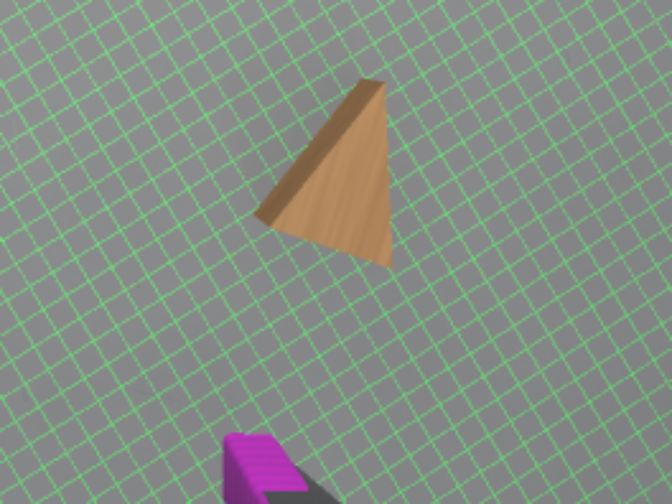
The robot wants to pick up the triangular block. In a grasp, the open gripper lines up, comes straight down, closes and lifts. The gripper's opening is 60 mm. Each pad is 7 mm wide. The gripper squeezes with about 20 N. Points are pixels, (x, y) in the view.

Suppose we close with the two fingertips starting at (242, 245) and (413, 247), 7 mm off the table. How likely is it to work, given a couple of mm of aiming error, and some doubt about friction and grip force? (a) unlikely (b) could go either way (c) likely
b
